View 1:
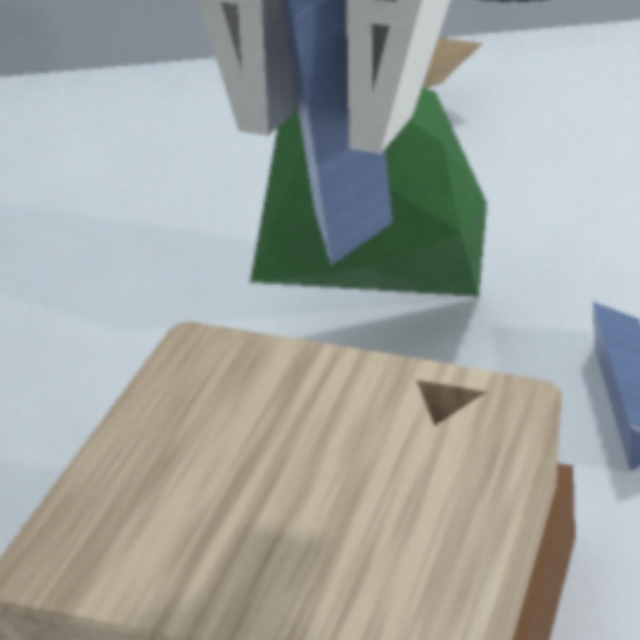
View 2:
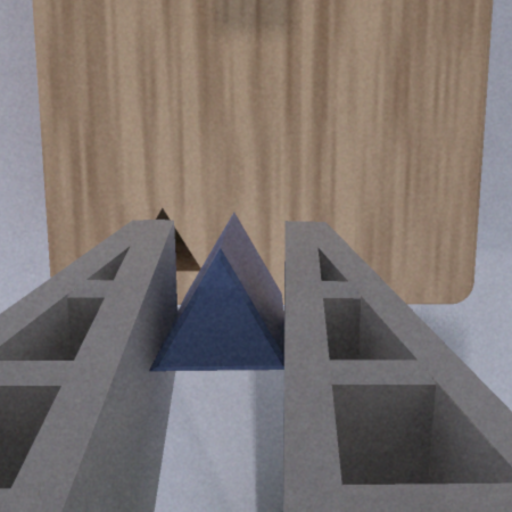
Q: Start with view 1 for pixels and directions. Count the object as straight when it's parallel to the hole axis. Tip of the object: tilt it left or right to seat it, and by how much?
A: Left by 4°
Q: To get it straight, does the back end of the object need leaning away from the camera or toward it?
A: Away from the camera
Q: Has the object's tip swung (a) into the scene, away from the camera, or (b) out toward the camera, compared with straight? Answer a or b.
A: a
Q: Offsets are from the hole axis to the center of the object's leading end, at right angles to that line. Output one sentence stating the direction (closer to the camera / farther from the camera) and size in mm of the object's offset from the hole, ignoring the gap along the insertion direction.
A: The object is 4.5 mm closer to the camera.
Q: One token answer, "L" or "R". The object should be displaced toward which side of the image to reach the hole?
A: R
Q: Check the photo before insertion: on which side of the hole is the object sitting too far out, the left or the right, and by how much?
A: The left, 12.9 mm
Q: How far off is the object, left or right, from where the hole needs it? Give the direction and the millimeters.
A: 12.9 mm left
